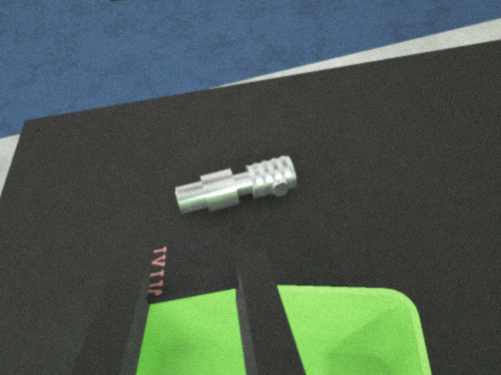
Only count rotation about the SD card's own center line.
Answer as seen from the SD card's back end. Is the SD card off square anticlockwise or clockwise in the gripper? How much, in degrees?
12° anticlockwise
